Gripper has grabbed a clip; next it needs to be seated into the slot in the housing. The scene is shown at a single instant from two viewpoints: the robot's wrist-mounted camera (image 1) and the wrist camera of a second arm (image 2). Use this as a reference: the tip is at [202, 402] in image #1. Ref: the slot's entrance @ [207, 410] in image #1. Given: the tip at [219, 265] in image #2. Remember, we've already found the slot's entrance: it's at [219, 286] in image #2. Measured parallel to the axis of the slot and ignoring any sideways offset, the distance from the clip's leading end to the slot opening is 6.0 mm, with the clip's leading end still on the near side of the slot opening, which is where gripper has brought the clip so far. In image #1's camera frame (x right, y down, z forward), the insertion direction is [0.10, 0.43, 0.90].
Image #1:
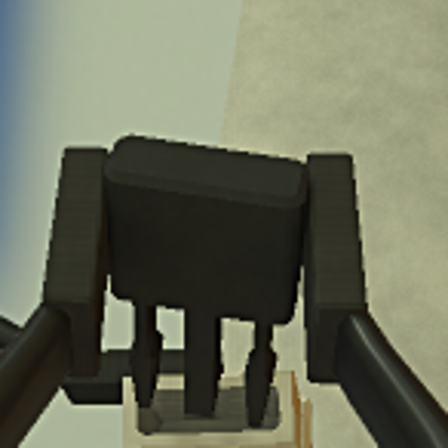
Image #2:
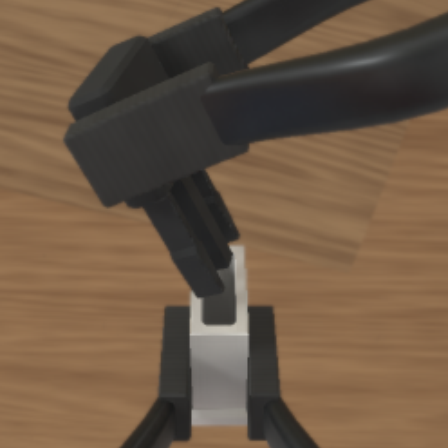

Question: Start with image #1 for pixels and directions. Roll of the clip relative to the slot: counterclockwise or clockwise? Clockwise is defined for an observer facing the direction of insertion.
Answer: Clockwise
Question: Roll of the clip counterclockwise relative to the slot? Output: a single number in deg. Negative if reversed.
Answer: -11
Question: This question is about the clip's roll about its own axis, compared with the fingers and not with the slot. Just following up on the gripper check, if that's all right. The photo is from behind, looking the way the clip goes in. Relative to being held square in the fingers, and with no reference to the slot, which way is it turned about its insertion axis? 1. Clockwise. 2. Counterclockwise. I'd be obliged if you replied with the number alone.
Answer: 1
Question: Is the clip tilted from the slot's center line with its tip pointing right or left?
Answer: Left
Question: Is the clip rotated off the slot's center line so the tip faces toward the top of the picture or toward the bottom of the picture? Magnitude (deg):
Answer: 25° down
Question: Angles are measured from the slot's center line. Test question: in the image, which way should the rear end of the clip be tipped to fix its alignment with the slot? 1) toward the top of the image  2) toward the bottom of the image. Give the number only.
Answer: 2
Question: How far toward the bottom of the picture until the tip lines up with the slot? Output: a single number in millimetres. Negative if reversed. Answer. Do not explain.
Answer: -0.1
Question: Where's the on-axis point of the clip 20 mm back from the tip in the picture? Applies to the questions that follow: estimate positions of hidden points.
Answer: [204, 311]
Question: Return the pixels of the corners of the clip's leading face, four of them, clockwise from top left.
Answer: [145, 376], [267, 397], [261, 428], [135, 406]
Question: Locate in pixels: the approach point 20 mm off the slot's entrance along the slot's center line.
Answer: [190, 379]
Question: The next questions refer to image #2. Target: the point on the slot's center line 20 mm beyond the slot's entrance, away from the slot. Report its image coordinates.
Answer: [218, 209]
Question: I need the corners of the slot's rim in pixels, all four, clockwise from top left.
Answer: [202, 251], [235, 251], [236, 325], [201, 325]
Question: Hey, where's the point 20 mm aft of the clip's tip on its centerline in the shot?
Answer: [174, 185]
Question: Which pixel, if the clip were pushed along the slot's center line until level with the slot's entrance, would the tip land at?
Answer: [219, 286]
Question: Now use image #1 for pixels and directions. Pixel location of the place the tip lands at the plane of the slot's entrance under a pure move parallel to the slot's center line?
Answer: [206, 411]
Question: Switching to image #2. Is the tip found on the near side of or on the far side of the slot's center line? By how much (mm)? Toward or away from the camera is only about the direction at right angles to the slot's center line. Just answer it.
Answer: 0.1 mm to the near side
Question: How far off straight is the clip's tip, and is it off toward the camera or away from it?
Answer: 8°, toward the camera
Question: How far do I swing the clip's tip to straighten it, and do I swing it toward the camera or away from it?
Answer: 8°, away from the camera
